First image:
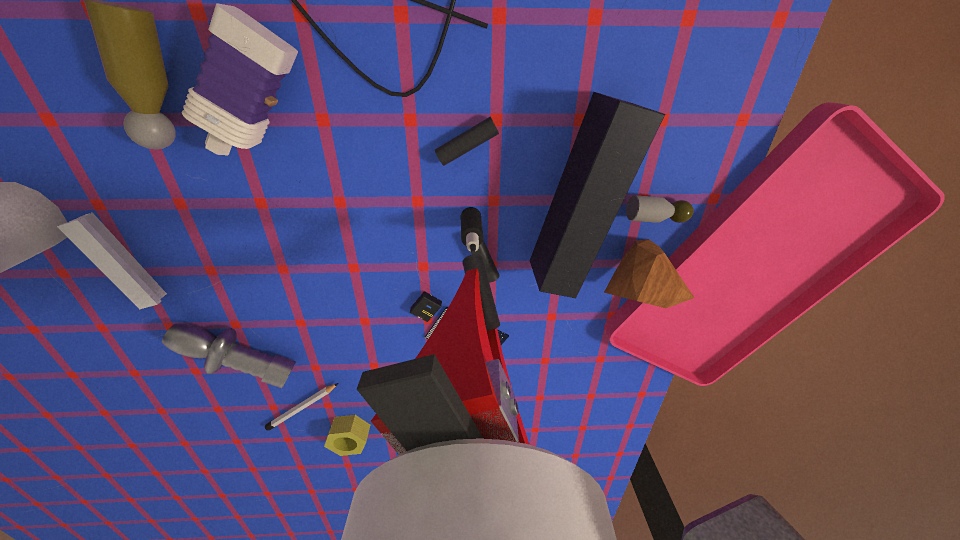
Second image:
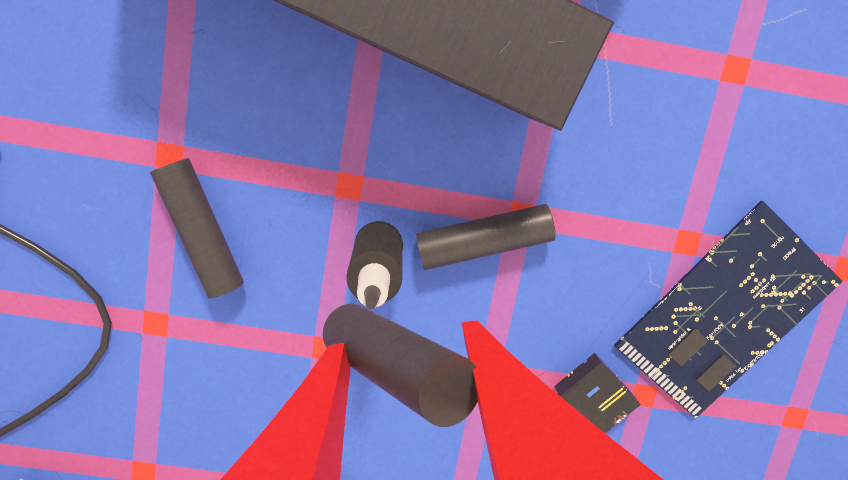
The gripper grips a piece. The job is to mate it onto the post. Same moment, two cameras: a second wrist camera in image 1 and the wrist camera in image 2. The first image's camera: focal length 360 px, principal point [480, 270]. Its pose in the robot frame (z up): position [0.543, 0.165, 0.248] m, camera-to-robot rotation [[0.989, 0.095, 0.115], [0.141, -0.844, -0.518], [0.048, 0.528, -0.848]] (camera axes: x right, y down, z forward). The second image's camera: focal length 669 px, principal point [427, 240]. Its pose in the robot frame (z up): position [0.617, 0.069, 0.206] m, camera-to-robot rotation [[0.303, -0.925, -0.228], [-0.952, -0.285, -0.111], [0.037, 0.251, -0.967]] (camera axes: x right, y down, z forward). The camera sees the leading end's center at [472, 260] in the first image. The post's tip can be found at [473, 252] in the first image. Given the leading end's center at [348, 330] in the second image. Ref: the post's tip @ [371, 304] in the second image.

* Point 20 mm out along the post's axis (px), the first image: [474, 270]
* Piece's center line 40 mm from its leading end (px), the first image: [488, 324]
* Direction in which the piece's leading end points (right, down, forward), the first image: [-0.21, -0.84, 0.50]
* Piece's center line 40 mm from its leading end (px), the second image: [446, 388]
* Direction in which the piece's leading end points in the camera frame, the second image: [-0.50, -0.12, 0.86]
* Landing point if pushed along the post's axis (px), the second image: [353, 305]
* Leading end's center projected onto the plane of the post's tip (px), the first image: [471, 246]

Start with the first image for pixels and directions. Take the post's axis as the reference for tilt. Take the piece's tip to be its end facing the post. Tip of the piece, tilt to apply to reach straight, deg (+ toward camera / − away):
-27°

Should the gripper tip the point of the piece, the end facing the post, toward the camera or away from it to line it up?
Away from it

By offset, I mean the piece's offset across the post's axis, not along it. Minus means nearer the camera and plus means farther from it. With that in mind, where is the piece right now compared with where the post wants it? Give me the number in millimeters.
-4.1 mm

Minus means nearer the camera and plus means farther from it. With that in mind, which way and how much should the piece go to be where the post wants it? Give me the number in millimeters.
+4.1 mm

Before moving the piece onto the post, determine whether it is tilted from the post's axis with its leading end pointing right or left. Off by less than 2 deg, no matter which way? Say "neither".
Left

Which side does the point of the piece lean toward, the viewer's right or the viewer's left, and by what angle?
The viewer's left, 9°

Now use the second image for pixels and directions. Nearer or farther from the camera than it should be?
farther

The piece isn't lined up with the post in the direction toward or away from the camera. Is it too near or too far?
Too far
